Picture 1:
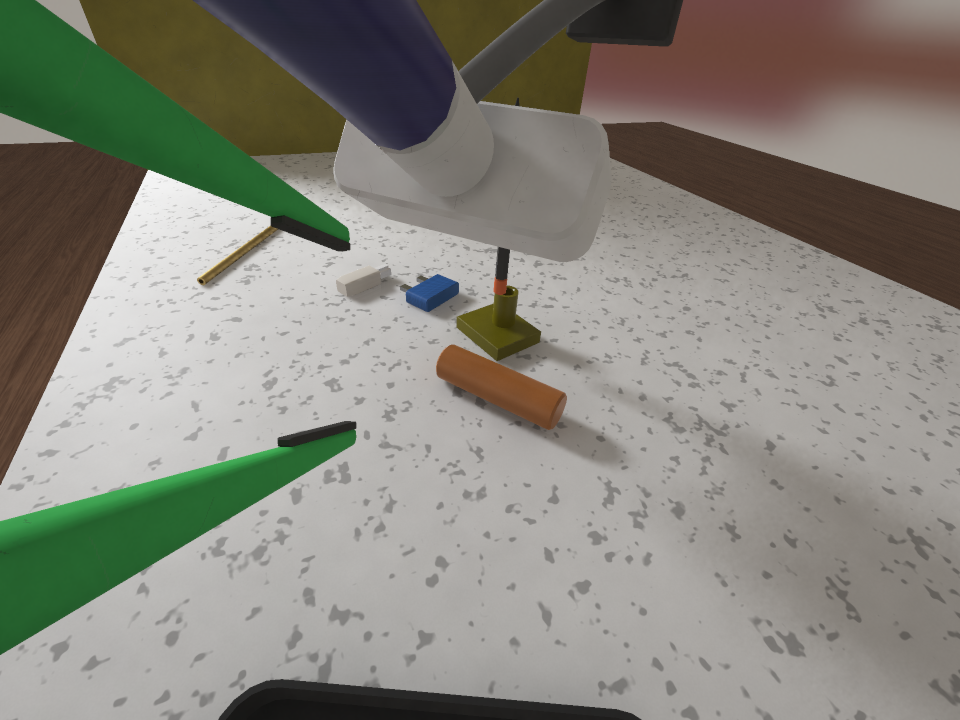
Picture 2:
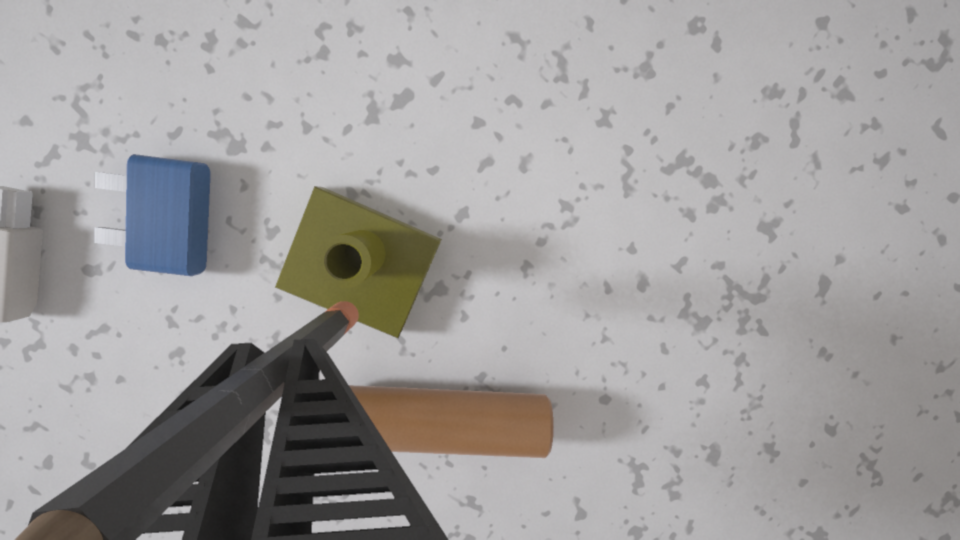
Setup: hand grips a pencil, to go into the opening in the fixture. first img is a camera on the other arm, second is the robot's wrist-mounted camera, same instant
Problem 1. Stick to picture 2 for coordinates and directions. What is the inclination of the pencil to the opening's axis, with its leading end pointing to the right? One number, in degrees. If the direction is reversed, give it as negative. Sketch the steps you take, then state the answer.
Leading end at [345, 314]
50 mm back along its center line: [285, 363]
If it were straight, that would be at [286, 367]
The difference has a component of 1.3 px to the left
At about 4.52 px/mm, that's 1.3 / 4.52 = 0.3 mm
Its back end leans asin(0.3 / 50) = 0° that way
Answer: 0
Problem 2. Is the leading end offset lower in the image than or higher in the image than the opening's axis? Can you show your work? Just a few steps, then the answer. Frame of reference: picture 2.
Leading end at [345, 314], opening at [343, 261]
Gap along the axis ≈ 7.2 mm
Pushed straight in, it lands at [350, 309]
Its miss has a component of 47.7 px toward the bottom of the picture
Scale that way ≈ 2.85 px/mm
Offset = 47.7 / 2.85 = 16.7 mm
Answer: lower
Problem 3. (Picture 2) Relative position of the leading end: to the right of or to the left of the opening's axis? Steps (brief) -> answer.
Leading end at [345, 314], opening at [343, 261]
Gap along the axis ≈ 7.2 mm
Pushed straight in, it lands at [350, 309]
Its miss has a component of 5.0 px to the right
Scale that way ≈ 2.92 px/mm
Offset = 5.0 / 2.92 = 1.7 mm
Answer: right
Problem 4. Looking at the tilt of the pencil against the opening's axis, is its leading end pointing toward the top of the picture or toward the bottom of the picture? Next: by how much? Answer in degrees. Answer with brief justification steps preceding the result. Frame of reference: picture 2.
Leading end at [345, 314]
50 mm back along its center line: [285, 363]
If it were straight, that would be at [286, 367]
The difference has a component of 4.0 px toward the top of the picture
At about 4.29 px/mm, that's 4.0 / 4.29 = 0.9 mm
Its back end leans asin(0.9 / 50) = 1° that way, so its leading end points toward the bottom of the picture
Answer: down, 1°
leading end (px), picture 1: [499, 292]
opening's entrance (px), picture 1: [506, 291]
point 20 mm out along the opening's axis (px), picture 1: [509, 267]
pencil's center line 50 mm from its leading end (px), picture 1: [505, 226]
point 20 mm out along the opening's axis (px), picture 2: [325, 270]
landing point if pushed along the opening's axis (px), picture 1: [498, 301]
